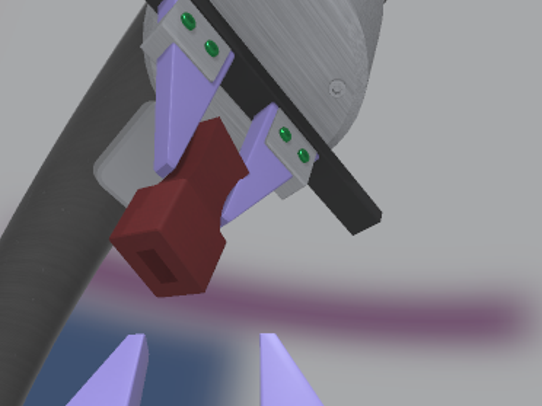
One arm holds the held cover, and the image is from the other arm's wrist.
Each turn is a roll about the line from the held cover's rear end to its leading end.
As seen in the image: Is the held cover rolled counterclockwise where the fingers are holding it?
no
